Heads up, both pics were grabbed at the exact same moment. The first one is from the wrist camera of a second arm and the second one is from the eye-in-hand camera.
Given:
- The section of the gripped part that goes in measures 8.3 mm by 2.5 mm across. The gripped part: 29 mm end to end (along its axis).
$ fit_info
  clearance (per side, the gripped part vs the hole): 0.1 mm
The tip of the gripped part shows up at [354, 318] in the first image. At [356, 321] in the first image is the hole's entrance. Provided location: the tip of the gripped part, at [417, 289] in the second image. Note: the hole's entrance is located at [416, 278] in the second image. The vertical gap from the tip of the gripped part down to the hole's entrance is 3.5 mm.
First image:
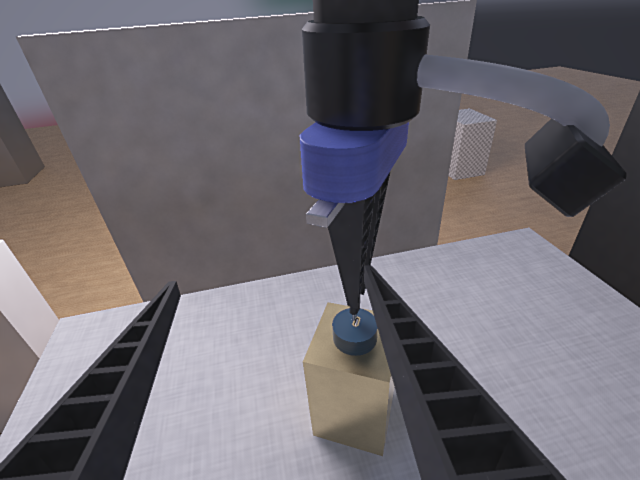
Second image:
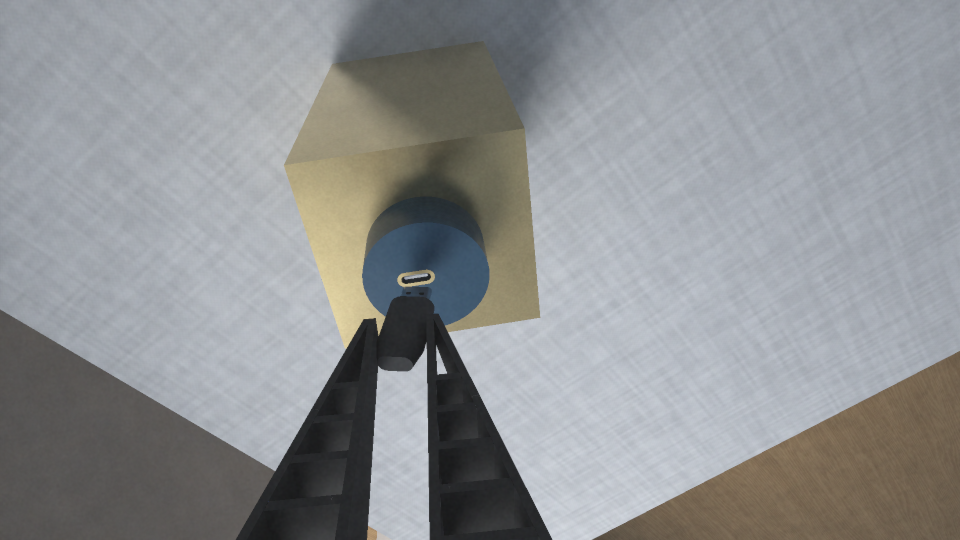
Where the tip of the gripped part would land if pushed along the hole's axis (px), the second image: [417, 282]
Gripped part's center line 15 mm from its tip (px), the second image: [406, 324]

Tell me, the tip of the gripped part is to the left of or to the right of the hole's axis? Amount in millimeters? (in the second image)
0.4 mm right

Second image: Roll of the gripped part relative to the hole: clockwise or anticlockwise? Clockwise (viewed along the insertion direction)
Clockwise
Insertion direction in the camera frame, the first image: [0.06, 0.82, 0.58]
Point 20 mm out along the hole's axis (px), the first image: [356, 303]
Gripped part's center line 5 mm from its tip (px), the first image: [354, 313]

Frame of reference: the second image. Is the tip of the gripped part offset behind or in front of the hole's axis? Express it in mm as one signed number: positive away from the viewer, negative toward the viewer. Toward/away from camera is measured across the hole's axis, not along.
1.5

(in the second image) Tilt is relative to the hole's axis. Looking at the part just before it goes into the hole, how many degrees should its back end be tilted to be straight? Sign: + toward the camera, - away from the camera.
+3°

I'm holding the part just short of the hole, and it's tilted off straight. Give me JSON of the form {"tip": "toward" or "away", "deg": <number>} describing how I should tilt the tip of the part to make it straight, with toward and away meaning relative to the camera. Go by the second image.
{"tip": "away", "deg": 3}
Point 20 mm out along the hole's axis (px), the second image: [416, 321]
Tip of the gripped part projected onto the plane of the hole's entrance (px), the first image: [354, 321]
